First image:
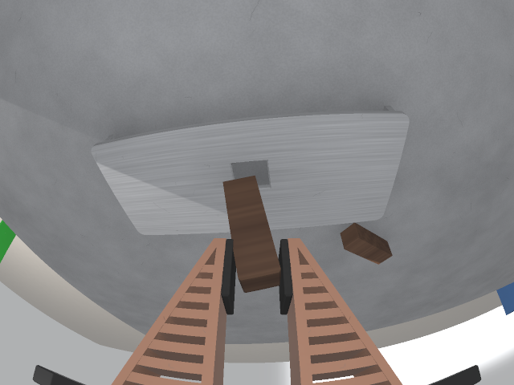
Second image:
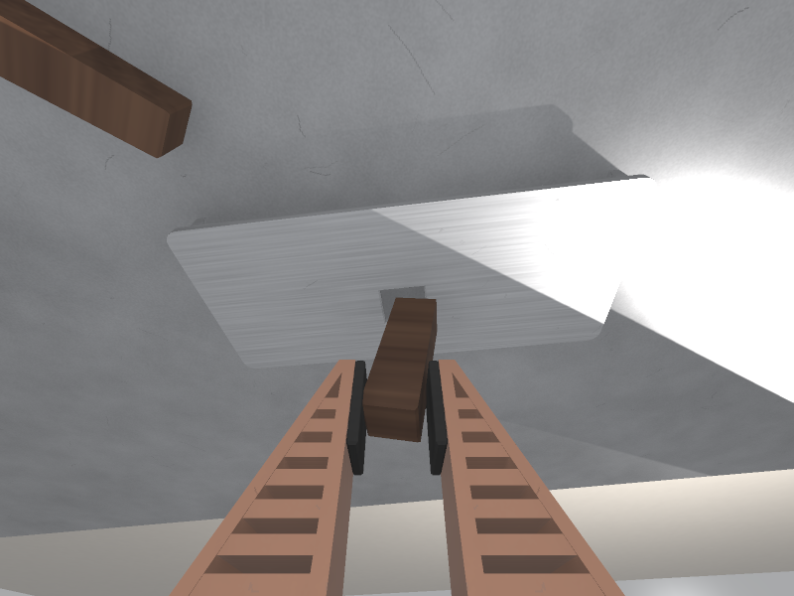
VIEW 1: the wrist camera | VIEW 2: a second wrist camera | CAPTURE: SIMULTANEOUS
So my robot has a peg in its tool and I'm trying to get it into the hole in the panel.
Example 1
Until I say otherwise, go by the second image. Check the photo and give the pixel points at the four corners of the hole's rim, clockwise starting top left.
[379, 291], [424, 287], [426, 319], [385, 323]
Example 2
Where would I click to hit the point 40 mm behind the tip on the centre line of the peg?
[392, 417]
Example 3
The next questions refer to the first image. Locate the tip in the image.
[240, 188]
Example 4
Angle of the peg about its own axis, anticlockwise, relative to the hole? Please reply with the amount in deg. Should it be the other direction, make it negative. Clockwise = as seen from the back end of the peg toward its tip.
-1
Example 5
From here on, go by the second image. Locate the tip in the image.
[417, 313]
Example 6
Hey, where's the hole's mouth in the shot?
[404, 305]
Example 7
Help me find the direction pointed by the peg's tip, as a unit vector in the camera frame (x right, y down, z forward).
[0.19, -0.56, 0.80]
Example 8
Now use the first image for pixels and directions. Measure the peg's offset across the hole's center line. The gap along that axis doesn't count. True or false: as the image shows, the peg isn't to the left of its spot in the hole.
False
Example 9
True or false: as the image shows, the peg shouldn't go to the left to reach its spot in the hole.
True
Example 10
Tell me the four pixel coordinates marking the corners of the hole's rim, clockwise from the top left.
[230, 164], [266, 160], [269, 188], [236, 190]
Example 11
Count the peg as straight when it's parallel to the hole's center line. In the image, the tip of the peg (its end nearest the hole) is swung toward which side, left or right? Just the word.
left
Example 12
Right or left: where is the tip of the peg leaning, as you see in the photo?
left
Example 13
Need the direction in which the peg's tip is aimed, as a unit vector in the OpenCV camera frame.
[-0.19, -0.72, 0.66]
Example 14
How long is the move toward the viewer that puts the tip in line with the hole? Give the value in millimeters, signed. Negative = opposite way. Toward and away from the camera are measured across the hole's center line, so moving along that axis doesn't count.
2.0
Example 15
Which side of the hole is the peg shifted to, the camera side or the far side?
The far side, 2.0 mm.
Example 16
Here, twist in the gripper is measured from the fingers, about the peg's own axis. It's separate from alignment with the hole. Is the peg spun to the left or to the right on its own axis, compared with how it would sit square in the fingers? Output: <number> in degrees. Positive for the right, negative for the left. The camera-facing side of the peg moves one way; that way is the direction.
-5
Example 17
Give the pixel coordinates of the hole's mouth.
[251, 176]
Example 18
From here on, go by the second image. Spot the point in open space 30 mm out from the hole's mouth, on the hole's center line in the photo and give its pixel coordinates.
[407, 378]
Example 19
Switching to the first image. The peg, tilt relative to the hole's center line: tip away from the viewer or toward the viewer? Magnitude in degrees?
toward, 4°
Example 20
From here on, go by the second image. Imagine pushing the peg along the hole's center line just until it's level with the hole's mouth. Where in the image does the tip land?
[416, 302]
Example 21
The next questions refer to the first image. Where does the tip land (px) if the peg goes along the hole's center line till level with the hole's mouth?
[241, 179]
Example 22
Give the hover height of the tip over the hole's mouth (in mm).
5.7 mm
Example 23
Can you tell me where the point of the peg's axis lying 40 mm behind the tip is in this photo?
[260, 278]
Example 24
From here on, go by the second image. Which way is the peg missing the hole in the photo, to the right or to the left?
It's missing it to the right.
